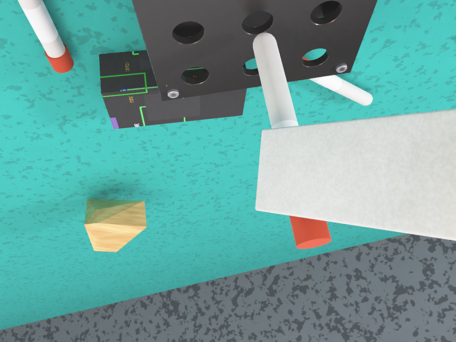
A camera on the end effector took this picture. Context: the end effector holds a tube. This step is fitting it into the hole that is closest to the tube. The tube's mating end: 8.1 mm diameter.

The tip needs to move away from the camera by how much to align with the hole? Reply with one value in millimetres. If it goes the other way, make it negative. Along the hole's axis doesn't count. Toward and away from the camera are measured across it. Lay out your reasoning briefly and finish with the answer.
Tip at [262, 35], hole at [257, 23]
Gap along the axis ≈ 5.3 mm
Pushed straight in, it lands at [259, 23]
Its miss has a component of 1.1 px farther from the camera
Scale that way ≈ 2.0 px/mm
Offset = 1.1 / 2.0 = 0.6 mm
So: -0.6
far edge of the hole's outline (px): [260, 33]
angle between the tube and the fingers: 64 deg
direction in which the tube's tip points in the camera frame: [-0.16, -0.90, 0.40]
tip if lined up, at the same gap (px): [260, 35]
